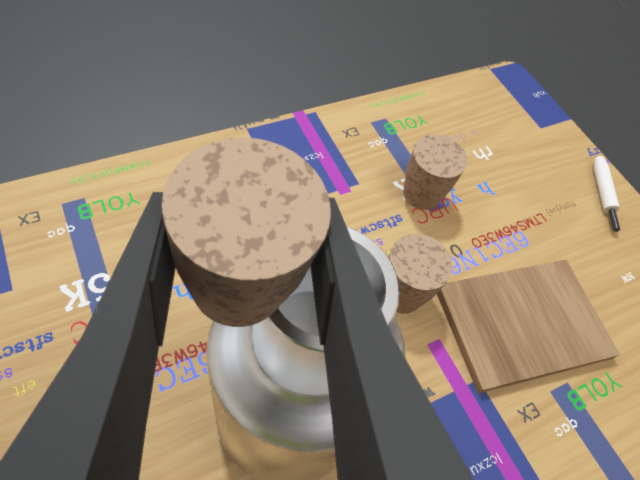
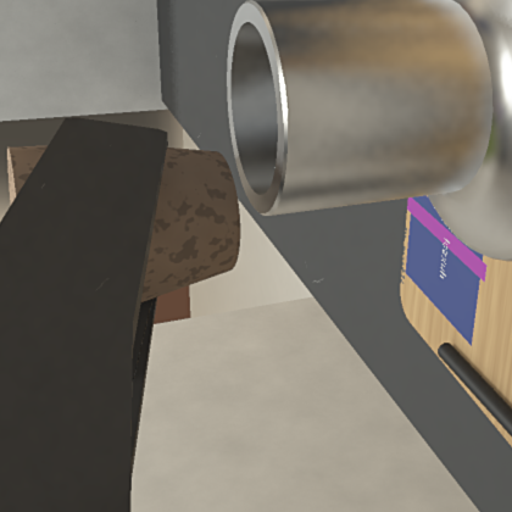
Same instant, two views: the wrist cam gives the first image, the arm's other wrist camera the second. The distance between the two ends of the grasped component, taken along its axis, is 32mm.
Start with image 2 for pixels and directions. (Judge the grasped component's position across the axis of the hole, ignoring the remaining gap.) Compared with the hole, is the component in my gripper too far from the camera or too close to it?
It's too far from the camera.

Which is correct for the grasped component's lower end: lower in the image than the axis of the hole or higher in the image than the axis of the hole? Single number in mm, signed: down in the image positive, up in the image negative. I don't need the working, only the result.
15.7

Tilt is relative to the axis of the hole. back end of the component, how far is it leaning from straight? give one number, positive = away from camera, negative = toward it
-4°
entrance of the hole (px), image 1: (328, 282)
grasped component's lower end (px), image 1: (238, 282)
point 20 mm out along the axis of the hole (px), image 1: (343, 235)
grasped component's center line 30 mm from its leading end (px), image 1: (248, 208)
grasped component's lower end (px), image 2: (221, 210)
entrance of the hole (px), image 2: (252, 109)
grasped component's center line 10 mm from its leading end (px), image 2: (161, 218)
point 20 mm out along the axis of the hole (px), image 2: (117, 119)
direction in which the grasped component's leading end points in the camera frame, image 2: [0.89, -0.08, 0.44]
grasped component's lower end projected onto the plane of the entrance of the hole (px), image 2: (241, 208)
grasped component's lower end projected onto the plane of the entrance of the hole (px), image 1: (238, 289)
